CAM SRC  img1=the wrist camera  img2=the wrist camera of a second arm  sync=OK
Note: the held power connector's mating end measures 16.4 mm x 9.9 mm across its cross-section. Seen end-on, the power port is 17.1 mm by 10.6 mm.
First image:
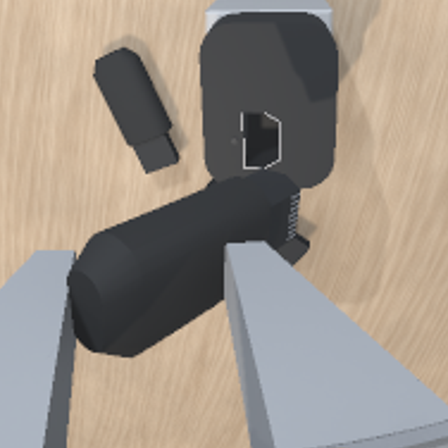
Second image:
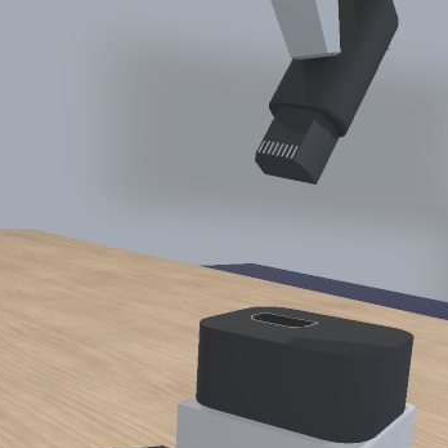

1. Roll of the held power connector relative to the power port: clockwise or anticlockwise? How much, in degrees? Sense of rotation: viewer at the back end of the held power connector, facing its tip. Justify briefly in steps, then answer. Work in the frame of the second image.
Across its tip, its midline runs from (256,163) to (309,173)
Matched to the power port, that would run from (255,162) to (309,174)
So it's rolled about 2° clockwise
Answer: Clockwise, 2°

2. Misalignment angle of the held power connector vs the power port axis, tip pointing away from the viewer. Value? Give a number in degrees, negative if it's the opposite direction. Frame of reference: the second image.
-24

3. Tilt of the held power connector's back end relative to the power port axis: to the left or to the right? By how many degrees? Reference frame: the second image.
Right, 21°

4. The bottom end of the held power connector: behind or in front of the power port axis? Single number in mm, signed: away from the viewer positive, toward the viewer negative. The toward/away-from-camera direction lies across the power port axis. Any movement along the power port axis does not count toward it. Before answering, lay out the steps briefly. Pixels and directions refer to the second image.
The second image: tip at (282,168), power port at (281,320)
The first image: tip at (279,207), power port at (261,141)
Let g be the gap along the axis, d the offset away from the second image's camera, and s the offset to the right in the second image
s ≈ -2.8 mm
In the second image it looks 38.3 mm out along the axis: 0.98 g + 0.21 d = 38.3
In the first image it looks 5.8 mm across the axis (right is positive): -0.82 d - 0.57 s = 5.8
Solving: g = 40.2 mm, d = -5.1 mm
Answer: -5.1

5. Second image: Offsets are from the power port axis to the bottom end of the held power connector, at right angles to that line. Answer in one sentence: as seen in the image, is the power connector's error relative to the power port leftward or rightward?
Its error is leftward.

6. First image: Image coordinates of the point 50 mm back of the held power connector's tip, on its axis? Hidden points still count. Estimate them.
(115,297)

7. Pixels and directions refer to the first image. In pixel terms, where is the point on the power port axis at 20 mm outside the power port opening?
(258,169)

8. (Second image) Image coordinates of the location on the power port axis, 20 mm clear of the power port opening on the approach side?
(286,247)

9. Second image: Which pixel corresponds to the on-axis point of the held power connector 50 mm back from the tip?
(359,15)

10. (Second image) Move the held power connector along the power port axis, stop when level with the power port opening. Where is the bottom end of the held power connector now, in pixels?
(270,323)

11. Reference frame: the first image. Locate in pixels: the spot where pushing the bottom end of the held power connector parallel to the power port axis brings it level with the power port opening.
(280,141)
